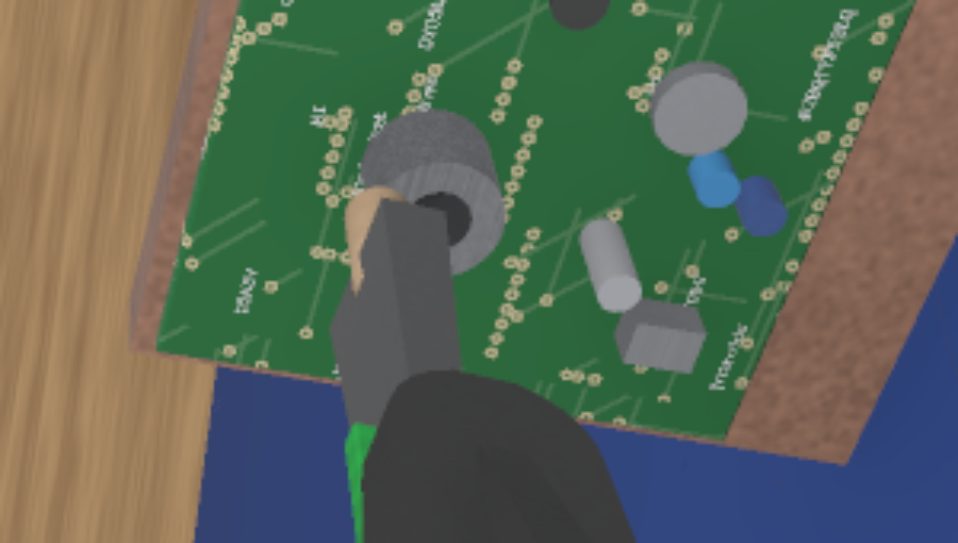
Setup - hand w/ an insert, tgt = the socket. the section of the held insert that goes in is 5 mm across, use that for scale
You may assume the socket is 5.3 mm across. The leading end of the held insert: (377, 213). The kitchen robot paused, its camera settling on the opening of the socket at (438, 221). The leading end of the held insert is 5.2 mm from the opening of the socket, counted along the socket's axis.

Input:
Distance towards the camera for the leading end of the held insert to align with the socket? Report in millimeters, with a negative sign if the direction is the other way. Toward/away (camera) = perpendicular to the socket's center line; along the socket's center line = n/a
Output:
-5.0
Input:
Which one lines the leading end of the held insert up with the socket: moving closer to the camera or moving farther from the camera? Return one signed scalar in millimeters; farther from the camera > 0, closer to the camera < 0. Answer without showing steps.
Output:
+5.0
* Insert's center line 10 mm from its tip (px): (389, 290)
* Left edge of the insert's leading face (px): (344, 220)
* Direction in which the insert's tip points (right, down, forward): [0.02, -0.63, 0.78]
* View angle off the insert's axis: 34°
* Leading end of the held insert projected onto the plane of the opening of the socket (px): (371, 179)
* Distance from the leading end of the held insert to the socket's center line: 6.7 mm
